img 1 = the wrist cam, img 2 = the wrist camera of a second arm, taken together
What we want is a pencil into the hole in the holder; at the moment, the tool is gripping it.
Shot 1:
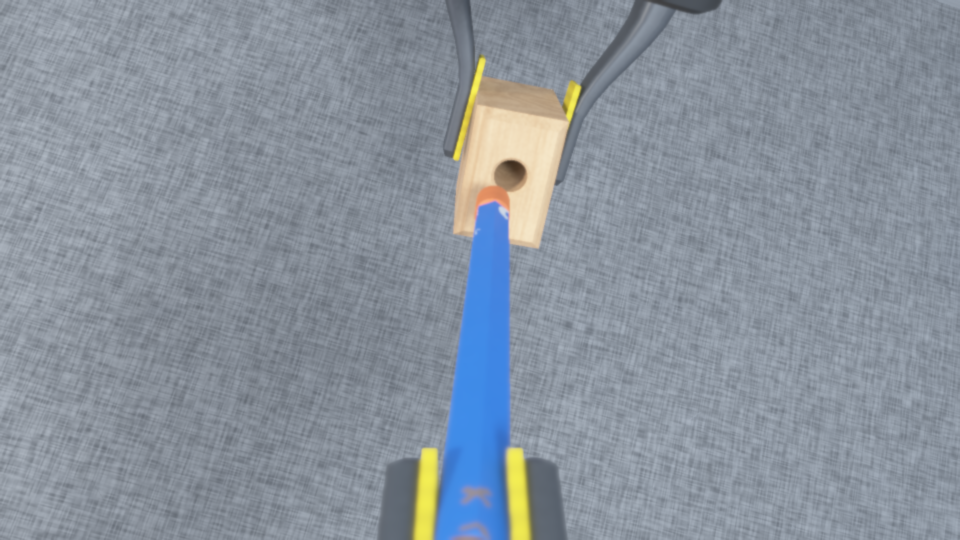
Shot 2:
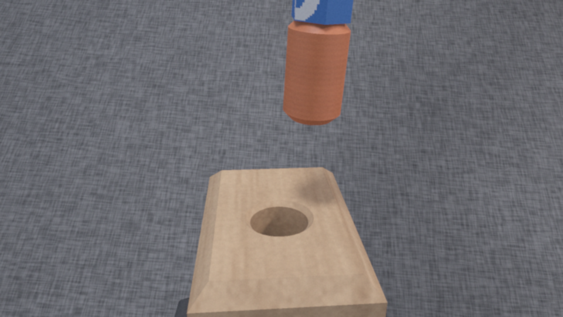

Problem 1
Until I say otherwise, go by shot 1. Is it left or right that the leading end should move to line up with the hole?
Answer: right

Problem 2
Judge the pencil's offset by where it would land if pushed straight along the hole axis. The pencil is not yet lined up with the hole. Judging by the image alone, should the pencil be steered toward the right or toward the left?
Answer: Toward the right

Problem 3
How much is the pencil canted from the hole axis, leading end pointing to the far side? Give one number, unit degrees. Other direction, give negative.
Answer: 3.3

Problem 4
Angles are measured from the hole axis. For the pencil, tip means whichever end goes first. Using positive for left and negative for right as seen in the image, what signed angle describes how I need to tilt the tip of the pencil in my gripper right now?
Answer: 2.1°

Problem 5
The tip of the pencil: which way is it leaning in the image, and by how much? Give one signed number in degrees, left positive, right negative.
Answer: -2.1°

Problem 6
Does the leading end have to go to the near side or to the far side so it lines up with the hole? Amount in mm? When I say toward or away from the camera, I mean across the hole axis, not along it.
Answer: near side, 0.5 mm

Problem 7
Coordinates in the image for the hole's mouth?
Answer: (510, 177)

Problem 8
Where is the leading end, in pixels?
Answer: (493, 200)

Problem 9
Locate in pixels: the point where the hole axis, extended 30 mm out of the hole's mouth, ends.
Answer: (517, 223)

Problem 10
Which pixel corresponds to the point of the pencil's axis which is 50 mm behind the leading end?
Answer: (487, 292)

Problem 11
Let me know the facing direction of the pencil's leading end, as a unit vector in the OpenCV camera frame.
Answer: [0.04, -0.37, 0.93]

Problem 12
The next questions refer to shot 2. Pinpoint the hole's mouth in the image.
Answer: (279, 217)

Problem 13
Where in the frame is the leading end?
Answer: (310, 117)

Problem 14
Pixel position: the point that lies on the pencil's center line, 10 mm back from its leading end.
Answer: (318, 37)

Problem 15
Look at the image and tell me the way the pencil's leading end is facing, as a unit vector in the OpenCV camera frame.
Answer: [-0.06, 0.90, 0.44]

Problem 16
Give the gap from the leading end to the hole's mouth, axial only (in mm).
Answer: 13.4 mm

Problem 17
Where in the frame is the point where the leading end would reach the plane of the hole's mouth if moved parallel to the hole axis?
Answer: (308, 209)

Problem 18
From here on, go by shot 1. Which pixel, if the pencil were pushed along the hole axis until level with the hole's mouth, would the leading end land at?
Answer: (491, 181)

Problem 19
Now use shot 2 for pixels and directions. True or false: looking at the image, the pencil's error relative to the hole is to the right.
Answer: True

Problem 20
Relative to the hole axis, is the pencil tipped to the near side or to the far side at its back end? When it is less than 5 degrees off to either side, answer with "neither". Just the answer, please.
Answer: neither

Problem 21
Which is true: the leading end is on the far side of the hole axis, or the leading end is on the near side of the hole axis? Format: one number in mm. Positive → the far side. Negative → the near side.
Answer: 2.3

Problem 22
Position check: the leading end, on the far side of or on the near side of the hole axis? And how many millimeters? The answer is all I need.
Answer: far side, 2.3 mm
